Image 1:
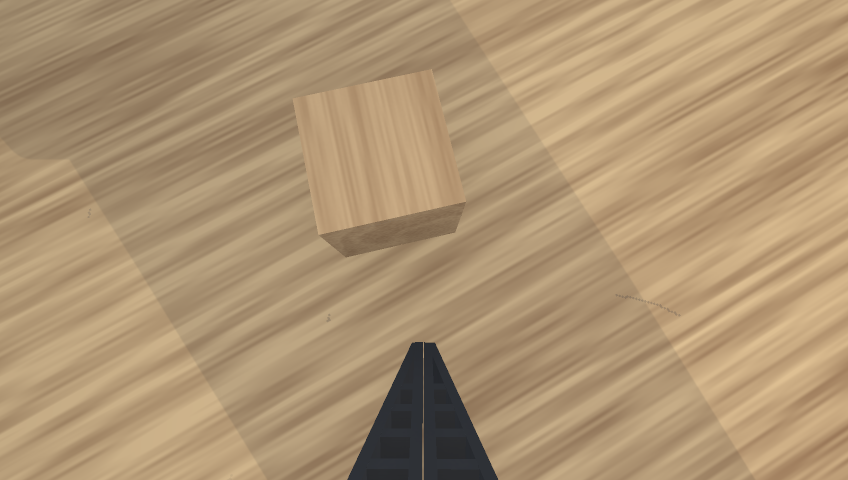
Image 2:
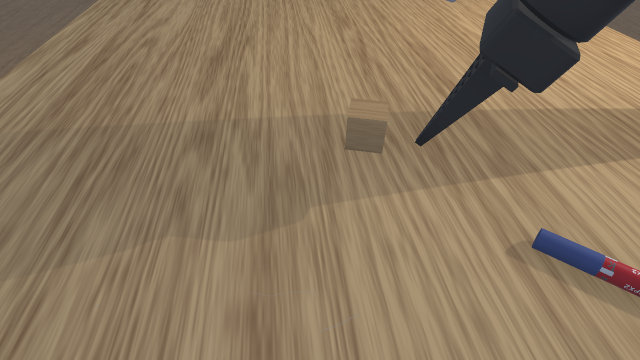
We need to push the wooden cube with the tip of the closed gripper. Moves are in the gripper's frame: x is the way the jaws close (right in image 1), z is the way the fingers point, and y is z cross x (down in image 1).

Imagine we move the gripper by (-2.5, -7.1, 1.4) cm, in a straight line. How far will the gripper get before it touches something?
About 3.2 cm
